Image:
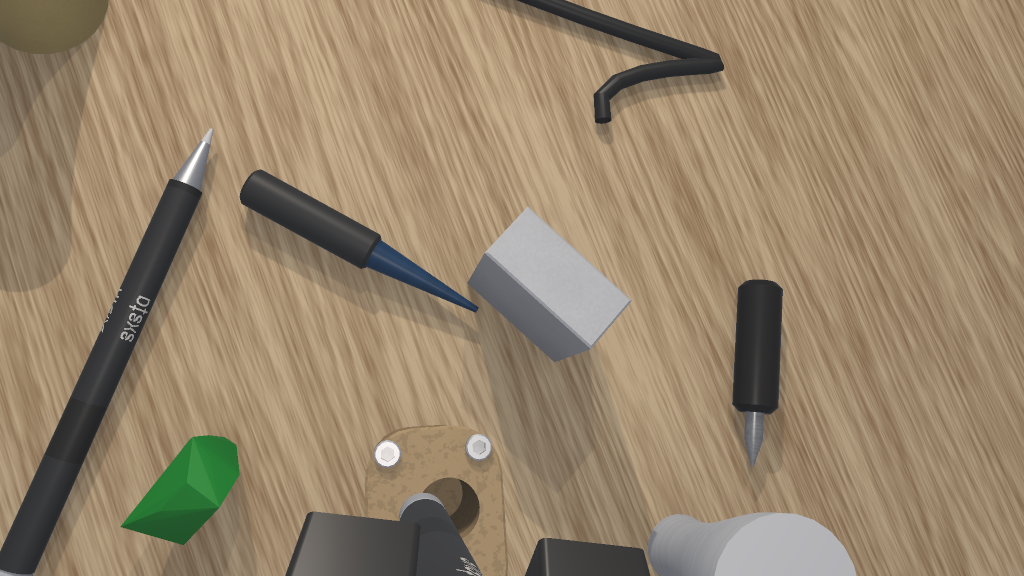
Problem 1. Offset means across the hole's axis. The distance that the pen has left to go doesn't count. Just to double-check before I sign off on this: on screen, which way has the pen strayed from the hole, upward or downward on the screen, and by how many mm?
Upward, 0.8 mm
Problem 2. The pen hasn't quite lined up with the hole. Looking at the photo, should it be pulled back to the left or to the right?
It should be pulled back to the right.
